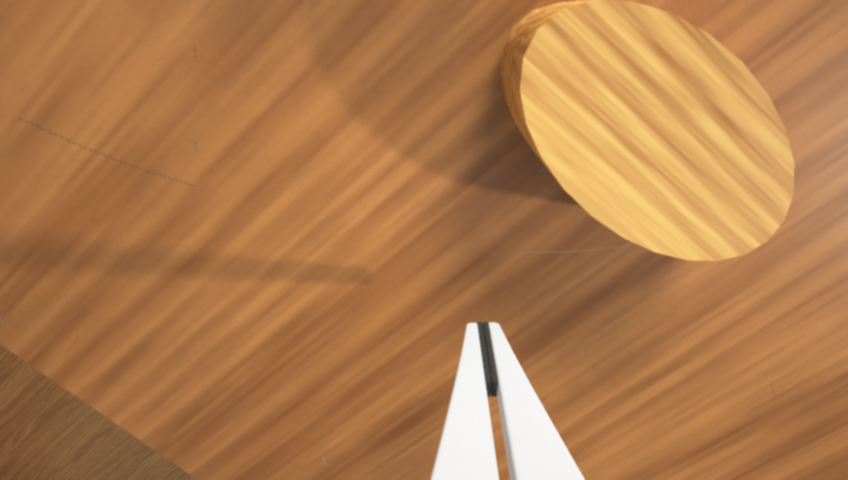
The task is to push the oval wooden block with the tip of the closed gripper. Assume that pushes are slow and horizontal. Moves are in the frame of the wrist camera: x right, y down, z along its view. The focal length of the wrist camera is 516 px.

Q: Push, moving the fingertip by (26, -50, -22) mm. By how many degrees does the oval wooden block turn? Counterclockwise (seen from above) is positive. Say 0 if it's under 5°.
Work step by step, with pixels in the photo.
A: The push goes from (482, 328) to (588, 154).
In the photo, it goes mostly up.
The center of mass is at (637, 130). Projected to the push's height, it's at (648, 136).
The push's line passes left of the center of mass.
Pushing up, left of the center of mass, turns it clockwise.
Answer: -11

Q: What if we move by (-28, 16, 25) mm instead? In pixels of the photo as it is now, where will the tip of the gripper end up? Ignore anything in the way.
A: (394, 362)

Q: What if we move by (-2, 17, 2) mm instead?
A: (475, 382)
